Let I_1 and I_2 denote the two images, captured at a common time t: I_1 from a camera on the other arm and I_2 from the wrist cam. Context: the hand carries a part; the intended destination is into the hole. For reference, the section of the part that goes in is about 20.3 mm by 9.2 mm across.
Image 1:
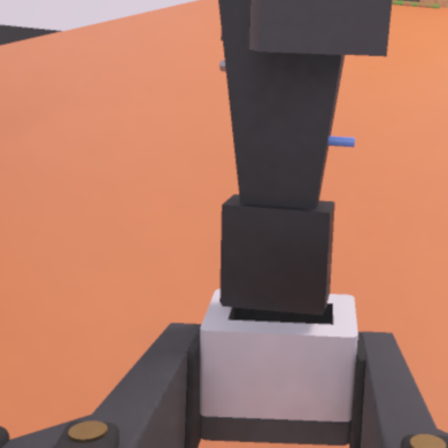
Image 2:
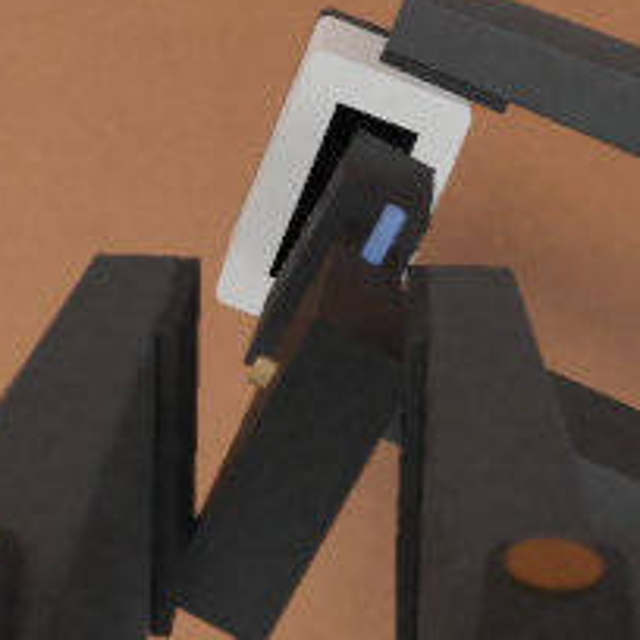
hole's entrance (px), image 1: (282, 311)
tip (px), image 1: (276, 302)
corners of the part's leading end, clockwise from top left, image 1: (233, 289), (327, 297), (322, 315), (222, 306)
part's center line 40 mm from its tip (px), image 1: (283, 98)
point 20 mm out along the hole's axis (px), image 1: (286, 216)
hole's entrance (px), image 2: (343, 204)
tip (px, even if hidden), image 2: (352, 228)
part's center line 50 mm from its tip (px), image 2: (301, 429)
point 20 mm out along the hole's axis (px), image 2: (336, 269)
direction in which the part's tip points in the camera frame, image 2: [0.04, -0.11, 0.99]
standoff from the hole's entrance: 0.3 cm
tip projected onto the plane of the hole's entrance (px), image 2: (352, 220)
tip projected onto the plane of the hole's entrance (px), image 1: (275, 314)
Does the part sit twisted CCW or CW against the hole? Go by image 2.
It sits twisted 6° CW.
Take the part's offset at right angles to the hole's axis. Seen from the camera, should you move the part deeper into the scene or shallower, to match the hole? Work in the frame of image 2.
Shallower
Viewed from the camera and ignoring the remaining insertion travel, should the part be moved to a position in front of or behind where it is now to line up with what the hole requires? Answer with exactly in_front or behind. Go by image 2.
in_front
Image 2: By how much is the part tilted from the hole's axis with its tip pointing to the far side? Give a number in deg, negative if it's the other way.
1
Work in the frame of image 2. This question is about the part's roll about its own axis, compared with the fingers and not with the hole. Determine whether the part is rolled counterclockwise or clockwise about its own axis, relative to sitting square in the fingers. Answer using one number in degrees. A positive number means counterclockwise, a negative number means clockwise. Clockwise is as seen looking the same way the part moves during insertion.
-26
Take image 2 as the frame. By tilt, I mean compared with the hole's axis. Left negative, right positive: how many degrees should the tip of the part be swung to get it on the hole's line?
-3°
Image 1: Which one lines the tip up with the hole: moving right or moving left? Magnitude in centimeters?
right, 0.1 cm
